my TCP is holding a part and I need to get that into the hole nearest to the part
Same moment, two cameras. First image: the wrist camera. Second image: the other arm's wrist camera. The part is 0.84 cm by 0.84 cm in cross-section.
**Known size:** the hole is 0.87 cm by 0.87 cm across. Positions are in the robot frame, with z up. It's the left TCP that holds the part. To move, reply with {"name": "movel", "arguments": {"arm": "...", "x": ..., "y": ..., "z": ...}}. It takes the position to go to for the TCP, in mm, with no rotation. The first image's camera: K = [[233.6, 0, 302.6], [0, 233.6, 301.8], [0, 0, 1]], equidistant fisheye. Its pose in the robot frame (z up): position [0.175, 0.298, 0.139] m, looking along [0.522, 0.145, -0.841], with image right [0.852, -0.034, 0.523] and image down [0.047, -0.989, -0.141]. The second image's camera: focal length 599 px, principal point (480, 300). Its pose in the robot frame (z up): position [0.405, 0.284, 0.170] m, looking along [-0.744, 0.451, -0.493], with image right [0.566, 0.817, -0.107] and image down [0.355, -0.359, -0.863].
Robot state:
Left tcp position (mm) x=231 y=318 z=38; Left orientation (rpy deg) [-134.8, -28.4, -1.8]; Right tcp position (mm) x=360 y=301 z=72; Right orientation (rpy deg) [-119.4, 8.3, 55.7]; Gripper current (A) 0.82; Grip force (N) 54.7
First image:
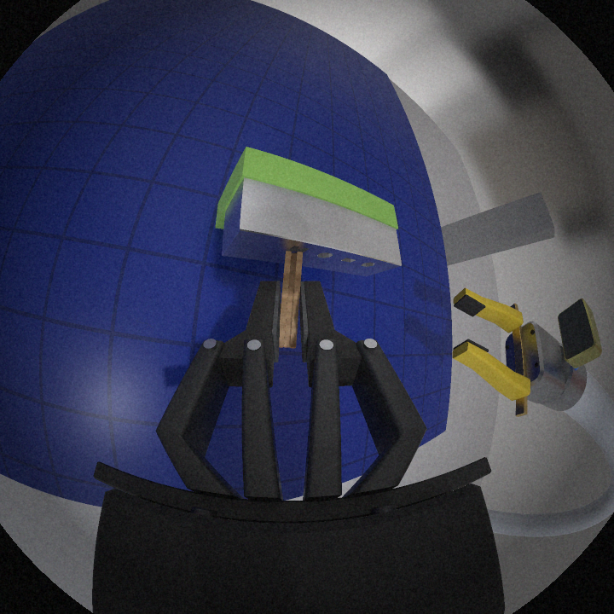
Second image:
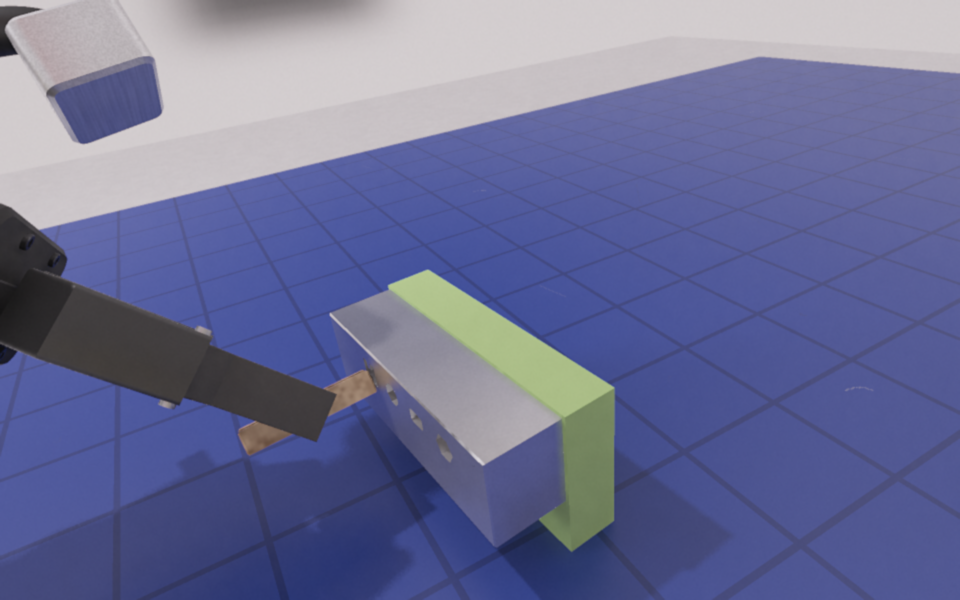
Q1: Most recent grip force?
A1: 54.7 N
